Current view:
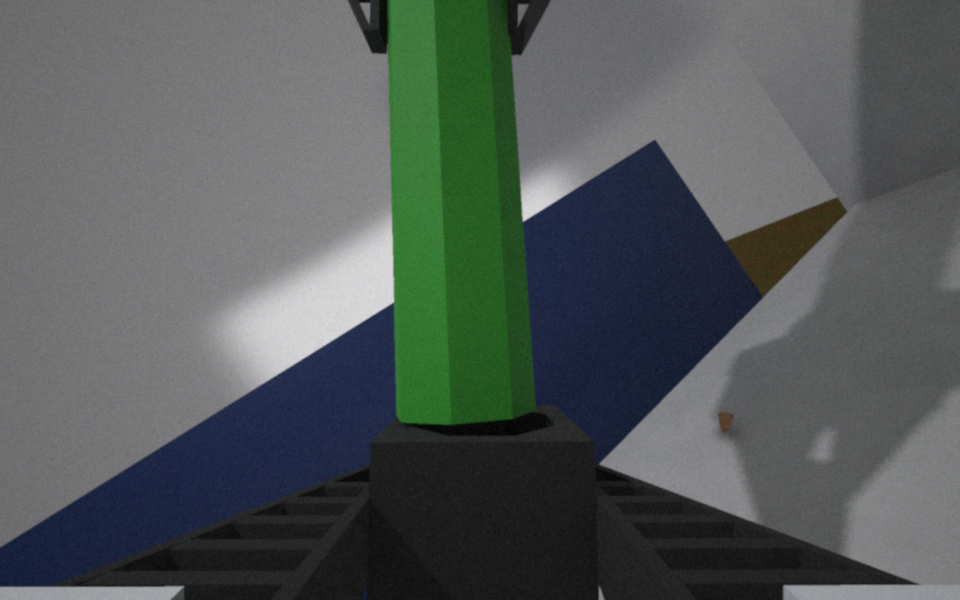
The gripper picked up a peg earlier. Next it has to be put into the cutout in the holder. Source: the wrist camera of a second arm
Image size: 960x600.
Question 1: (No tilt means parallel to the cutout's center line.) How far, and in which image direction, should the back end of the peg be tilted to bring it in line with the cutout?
2.7° to the right
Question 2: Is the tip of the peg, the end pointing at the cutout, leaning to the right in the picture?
Yes
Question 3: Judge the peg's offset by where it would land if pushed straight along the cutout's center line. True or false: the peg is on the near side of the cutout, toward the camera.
False
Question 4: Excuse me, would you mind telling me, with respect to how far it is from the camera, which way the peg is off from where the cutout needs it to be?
Too far from the camera
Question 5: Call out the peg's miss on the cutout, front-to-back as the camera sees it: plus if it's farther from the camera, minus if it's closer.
+2.1 mm
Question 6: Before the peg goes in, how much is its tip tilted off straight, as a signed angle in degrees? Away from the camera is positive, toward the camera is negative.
-2.5°
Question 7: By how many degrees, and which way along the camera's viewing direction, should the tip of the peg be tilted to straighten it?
2.5° away from the camera
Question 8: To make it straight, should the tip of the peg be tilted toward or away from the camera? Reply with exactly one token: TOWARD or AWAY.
AWAY
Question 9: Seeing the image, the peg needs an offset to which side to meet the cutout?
The right
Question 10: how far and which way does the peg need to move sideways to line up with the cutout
3.5 mm right
